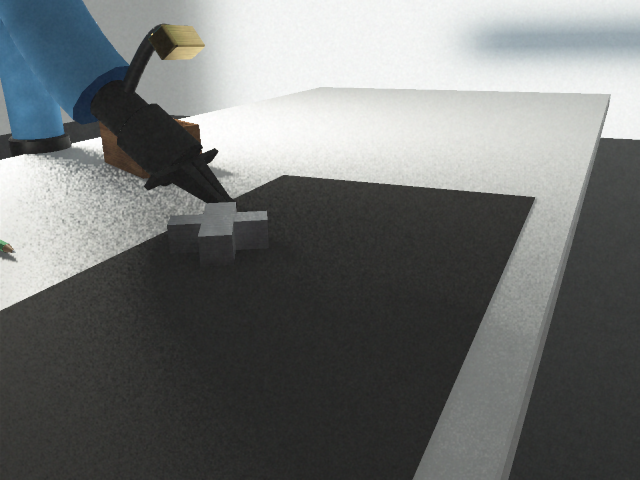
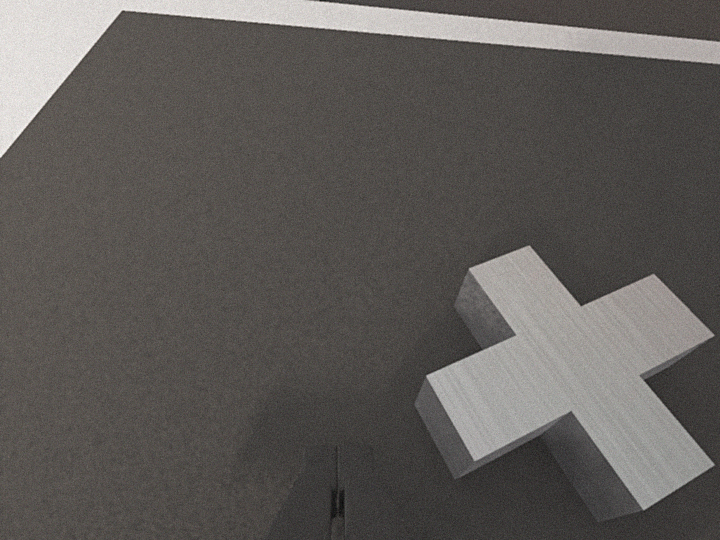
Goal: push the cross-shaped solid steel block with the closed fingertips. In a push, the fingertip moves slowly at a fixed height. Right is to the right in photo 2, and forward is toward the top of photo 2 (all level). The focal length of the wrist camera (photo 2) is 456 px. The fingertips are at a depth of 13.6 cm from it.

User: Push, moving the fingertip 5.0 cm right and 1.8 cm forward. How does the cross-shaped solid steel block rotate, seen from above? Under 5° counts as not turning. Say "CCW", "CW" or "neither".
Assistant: neither
